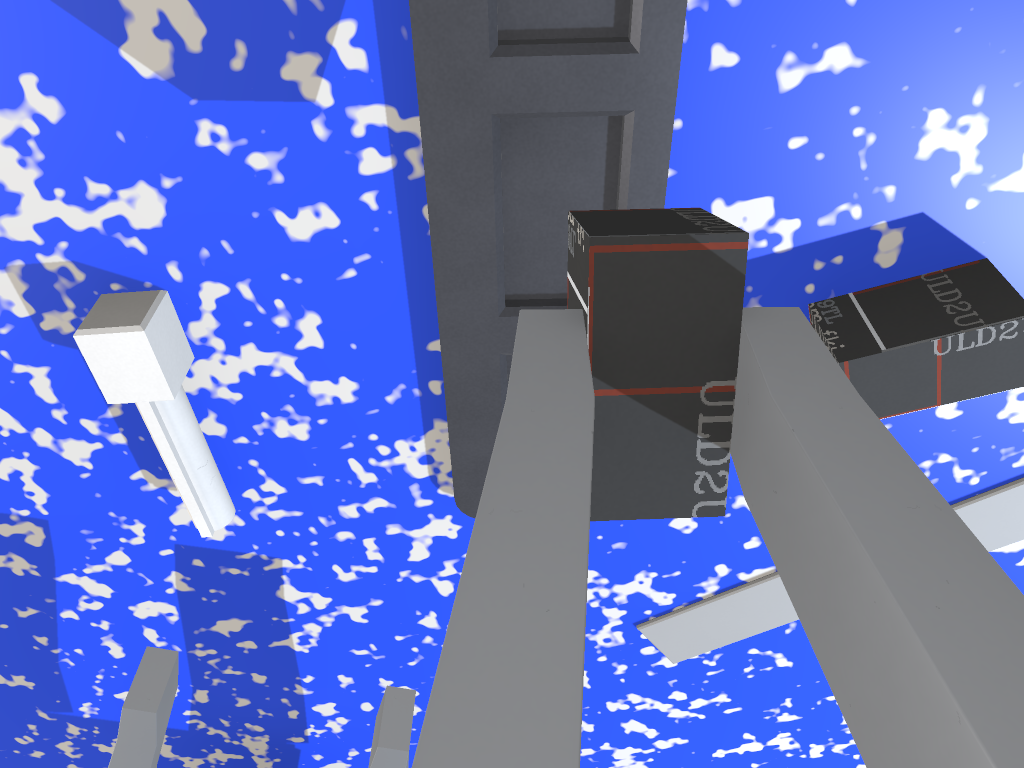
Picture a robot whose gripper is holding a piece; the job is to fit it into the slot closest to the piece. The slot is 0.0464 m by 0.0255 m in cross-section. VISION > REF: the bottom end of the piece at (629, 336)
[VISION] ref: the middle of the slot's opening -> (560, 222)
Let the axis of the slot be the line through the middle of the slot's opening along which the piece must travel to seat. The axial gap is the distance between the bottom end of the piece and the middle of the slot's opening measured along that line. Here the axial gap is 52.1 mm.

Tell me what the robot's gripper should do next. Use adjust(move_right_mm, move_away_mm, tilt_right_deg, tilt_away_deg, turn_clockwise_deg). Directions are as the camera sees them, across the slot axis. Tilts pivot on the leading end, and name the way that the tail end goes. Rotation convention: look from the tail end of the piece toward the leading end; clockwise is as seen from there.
adjust(-9.5, 5.2, -6, 19, -1)

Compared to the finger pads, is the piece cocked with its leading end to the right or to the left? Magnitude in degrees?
left, 2 deg
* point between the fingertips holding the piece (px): (652, 360)
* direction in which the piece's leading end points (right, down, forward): [-0.04, -0.34, 0.94]
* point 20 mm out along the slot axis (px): (566, 270)
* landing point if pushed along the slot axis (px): (600, 193)
